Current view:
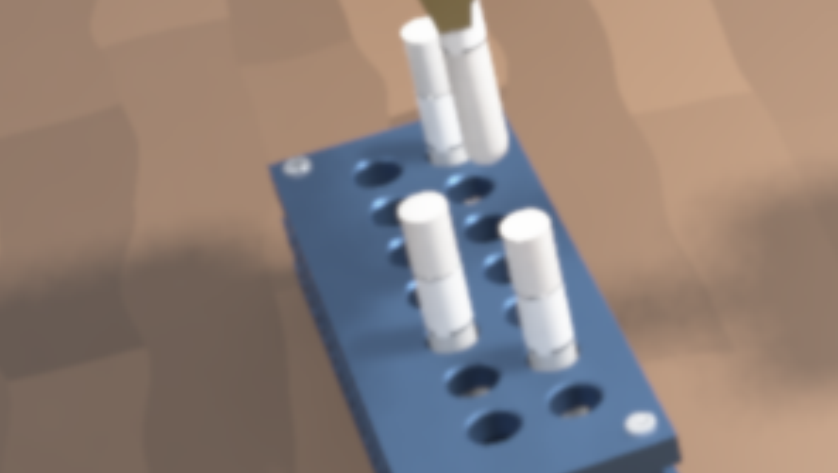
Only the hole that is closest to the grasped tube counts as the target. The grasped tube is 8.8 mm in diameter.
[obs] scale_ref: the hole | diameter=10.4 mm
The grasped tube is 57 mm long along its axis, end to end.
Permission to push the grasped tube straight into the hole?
Yes. It's lined up and straight, so guide it straight in.

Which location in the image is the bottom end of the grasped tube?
(488, 160)

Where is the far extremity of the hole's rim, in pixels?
(505, 252)

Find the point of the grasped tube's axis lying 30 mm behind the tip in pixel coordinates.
(460, 35)

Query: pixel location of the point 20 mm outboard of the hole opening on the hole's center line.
(491, 188)

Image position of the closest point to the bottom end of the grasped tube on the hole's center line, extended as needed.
(485, 159)

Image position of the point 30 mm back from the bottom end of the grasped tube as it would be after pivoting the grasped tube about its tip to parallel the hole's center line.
(461, 34)

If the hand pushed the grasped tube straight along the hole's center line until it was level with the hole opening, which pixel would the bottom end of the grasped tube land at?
(511, 267)
